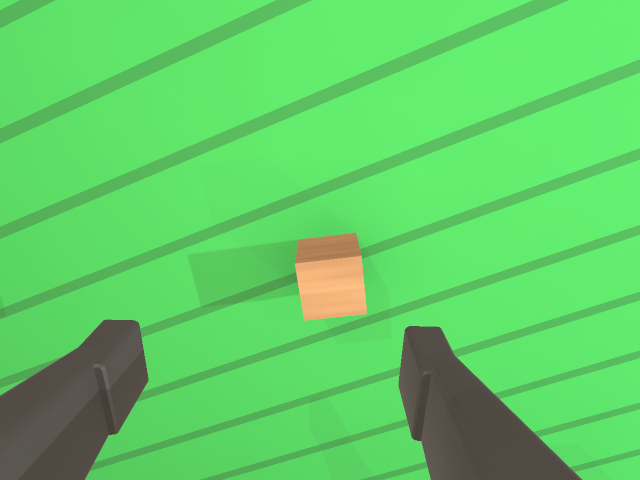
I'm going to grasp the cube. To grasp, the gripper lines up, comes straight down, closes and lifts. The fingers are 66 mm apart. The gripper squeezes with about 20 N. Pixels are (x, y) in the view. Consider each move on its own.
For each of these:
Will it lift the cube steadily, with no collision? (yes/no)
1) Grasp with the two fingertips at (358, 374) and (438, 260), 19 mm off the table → no
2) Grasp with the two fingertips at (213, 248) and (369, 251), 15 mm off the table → yes
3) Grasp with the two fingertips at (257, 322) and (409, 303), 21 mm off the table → yes
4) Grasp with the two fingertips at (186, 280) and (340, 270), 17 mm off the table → no
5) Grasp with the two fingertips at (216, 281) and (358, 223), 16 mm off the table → no
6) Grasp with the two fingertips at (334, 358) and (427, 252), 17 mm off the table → no
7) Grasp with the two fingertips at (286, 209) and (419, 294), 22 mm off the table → no
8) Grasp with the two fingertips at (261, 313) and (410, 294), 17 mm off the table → yes
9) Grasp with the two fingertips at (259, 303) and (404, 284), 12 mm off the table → yes
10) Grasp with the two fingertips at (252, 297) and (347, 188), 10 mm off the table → no
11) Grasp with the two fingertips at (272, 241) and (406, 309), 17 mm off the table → yes
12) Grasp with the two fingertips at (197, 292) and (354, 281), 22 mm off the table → no
